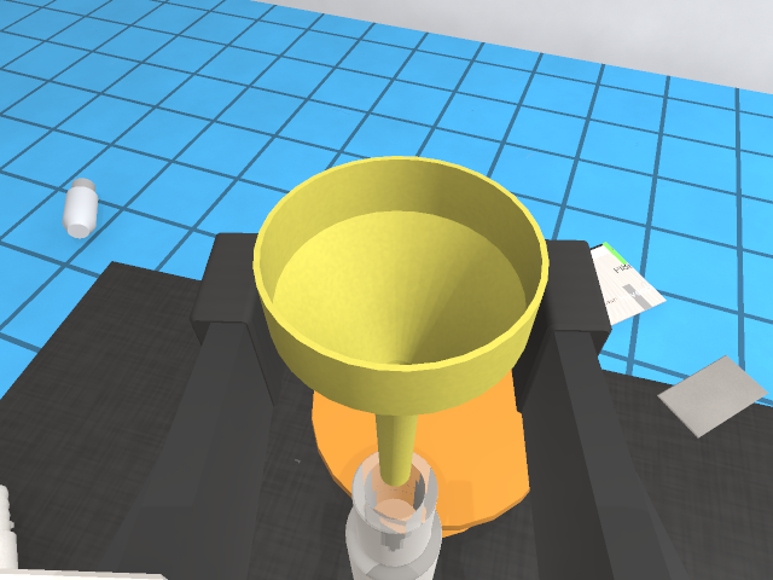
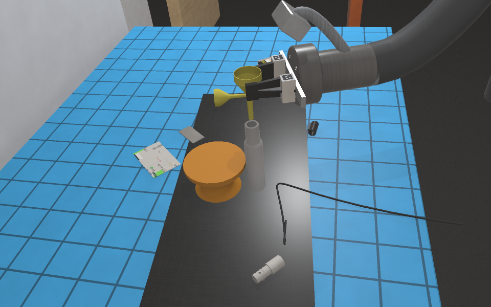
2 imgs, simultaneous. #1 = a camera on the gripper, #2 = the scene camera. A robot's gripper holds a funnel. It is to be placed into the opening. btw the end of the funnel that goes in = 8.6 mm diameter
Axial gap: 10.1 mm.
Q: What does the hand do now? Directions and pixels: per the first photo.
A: It's lined up and straight, so guide it straight in.
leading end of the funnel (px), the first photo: (395, 471)
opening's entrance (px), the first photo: (394, 487)
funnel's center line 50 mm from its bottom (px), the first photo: (398, 348)
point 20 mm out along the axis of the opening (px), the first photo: (395, 453)
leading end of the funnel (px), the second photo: (251, 118)
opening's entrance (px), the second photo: (251, 124)
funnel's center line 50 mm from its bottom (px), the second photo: (248, 88)
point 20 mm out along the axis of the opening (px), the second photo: (250, 112)
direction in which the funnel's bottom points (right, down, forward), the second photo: [0.08, 0.76, 0.65]
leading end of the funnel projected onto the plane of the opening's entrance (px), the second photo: (251, 124)
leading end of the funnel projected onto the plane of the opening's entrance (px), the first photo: (394, 487)
